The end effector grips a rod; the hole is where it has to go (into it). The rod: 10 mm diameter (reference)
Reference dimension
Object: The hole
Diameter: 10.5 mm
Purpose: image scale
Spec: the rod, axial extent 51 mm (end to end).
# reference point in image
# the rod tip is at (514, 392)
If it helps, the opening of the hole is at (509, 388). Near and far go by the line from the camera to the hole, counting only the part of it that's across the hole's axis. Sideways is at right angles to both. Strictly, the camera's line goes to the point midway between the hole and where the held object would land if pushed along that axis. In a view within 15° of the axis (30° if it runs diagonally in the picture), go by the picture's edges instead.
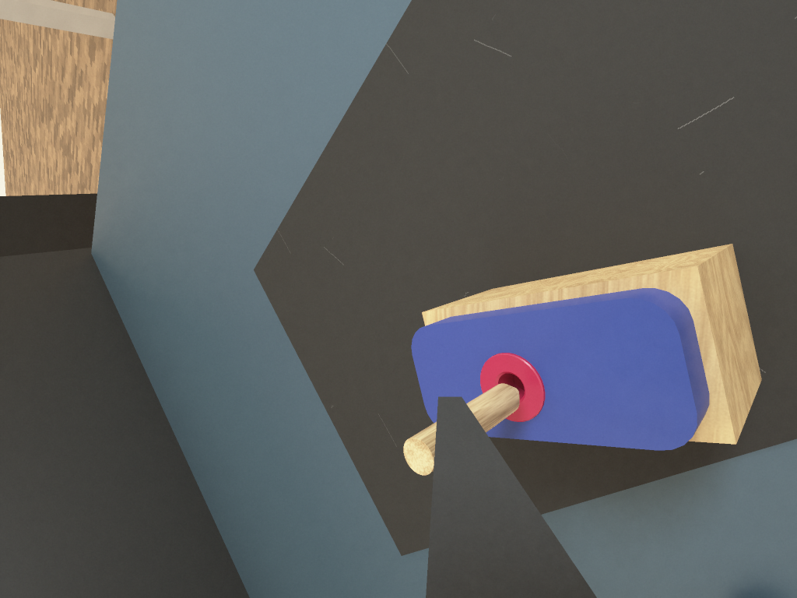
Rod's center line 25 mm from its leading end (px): (473, 419)
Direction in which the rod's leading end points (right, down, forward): [0.66, -0.17, 0.73]
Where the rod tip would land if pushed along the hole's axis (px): (523, 386)

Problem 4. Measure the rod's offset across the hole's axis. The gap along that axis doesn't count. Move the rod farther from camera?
Yes

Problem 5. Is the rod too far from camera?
No

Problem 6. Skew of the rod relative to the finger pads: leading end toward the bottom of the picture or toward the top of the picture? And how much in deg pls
1.5° down

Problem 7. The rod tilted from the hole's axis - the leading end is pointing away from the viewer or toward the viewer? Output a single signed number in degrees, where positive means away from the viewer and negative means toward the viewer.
+2.0

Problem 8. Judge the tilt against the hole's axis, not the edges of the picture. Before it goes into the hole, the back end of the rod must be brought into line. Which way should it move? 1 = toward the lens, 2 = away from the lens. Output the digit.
2
